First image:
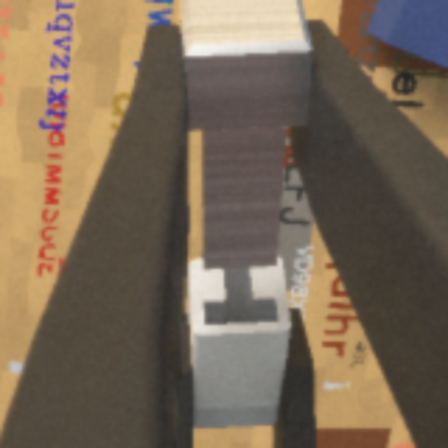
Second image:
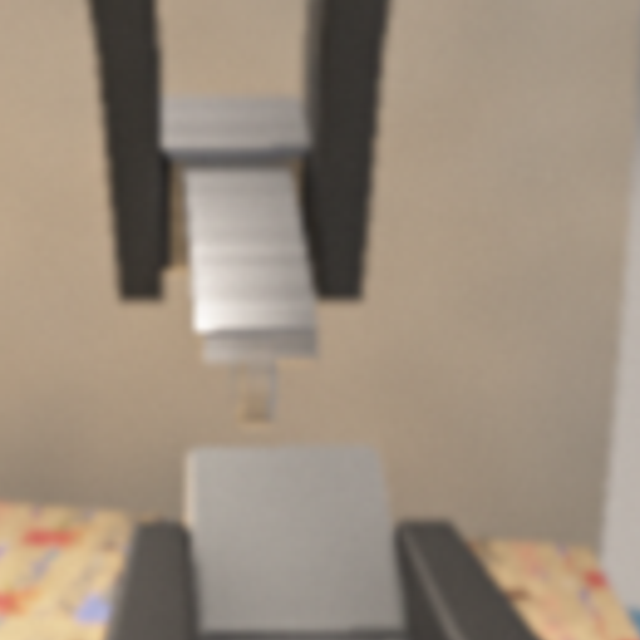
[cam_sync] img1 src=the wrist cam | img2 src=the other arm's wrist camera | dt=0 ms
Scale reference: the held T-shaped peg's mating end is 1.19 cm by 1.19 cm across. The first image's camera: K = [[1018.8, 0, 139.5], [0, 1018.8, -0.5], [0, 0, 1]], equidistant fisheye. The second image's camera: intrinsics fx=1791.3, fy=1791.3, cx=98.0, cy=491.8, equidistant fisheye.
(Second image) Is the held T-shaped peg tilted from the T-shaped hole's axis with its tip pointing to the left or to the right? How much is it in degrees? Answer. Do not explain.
Right, 1 degree

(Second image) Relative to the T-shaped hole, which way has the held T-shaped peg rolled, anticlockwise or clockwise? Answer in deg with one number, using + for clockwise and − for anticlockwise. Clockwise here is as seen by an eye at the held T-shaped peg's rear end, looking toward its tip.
0

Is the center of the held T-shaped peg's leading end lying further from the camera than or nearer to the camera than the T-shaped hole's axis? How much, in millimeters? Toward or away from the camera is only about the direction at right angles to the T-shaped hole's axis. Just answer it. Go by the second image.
Nearer, 3.2 mm

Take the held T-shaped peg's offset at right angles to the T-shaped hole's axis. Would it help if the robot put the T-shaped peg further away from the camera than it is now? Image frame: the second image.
Yes

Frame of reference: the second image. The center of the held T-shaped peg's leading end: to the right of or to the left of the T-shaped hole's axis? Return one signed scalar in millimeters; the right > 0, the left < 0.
-0.8

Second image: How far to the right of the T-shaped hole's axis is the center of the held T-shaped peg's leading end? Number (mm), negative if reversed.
-0.8
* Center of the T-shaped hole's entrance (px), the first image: (239, 294)
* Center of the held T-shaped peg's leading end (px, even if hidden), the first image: (237, 242)
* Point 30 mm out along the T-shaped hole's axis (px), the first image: (245, 182)
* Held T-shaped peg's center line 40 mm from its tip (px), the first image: (242, 59)
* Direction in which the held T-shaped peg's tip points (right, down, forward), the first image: [0.05, 0.81, 0.59]
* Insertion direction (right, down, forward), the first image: [0.03, 0.81, 0.59]
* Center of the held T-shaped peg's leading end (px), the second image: (257, 380)
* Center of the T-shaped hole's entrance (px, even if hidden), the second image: (280, 521)
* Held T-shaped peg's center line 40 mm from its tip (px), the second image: (233, 187)
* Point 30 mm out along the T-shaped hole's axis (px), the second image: (261, 341)
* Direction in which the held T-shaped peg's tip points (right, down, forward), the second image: [0.00, 0.62, -0.78]
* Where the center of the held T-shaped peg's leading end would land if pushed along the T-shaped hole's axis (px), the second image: (268, 496)
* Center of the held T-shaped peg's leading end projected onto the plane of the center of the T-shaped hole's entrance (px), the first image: (233, 307)
